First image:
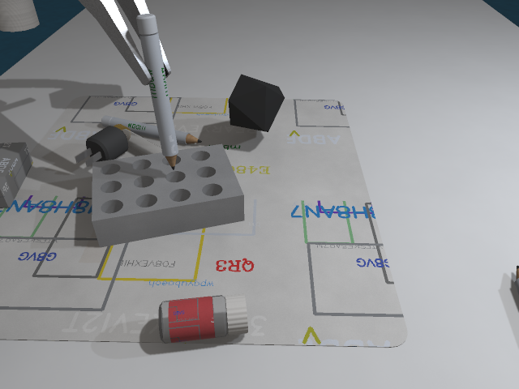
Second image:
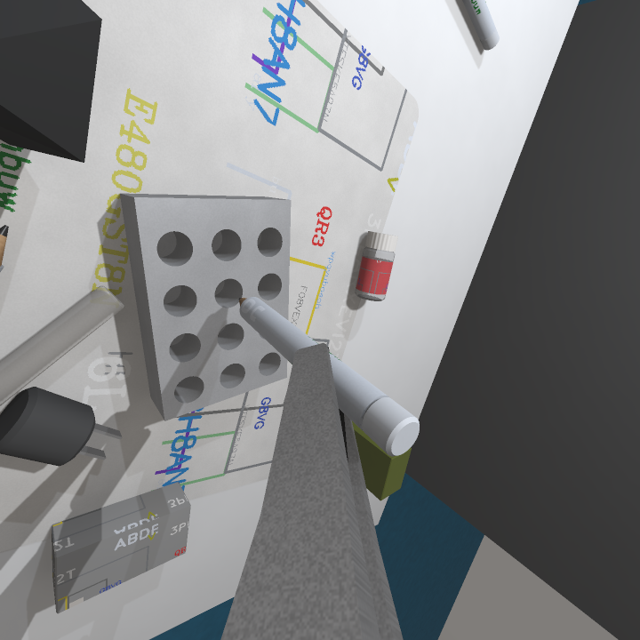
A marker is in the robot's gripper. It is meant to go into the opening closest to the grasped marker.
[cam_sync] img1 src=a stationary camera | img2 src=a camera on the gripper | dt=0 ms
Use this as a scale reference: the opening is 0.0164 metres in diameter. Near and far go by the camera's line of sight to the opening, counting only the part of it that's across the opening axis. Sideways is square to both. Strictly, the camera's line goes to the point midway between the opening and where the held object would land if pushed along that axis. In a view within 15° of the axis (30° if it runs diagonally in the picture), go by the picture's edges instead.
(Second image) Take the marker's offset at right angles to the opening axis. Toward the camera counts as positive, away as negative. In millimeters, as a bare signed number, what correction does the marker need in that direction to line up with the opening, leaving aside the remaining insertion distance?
2.1

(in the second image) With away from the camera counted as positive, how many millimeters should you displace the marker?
-2.1 mm

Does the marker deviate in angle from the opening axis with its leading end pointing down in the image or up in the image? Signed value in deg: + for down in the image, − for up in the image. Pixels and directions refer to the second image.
-5

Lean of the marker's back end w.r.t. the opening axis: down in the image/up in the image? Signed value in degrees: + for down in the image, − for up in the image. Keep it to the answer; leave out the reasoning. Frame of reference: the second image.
5

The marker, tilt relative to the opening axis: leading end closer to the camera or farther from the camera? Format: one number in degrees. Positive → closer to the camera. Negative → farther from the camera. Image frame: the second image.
-3

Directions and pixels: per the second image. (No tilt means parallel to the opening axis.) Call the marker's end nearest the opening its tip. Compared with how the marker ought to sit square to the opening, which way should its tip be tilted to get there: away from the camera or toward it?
Toward it

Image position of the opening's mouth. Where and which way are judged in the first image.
x=175, y=176

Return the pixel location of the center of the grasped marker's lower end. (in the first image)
x=173, y=169

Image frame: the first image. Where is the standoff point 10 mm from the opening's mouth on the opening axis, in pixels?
x=174, y=166

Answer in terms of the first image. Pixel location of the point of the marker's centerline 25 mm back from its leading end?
x=168, y=142

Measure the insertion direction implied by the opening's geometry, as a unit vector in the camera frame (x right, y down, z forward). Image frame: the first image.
[-0.01, 0.78, 0.62]

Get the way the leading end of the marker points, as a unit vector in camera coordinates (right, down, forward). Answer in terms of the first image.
[0.04, 0.83, 0.55]

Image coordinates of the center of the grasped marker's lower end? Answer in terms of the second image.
x=239, y=298

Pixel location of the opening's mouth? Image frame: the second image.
x=229, y=293

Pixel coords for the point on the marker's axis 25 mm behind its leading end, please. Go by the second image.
x=259, y=315

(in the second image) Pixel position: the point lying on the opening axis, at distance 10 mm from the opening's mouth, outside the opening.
x=237, y=298

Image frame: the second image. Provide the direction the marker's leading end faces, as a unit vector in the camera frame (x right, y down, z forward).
[-0.55, -0.37, 0.75]

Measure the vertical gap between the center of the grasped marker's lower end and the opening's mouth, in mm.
8.6

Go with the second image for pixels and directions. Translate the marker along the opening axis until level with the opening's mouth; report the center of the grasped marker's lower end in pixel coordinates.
x=232, y=294

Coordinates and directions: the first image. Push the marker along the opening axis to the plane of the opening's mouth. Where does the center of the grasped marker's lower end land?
x=174, y=178
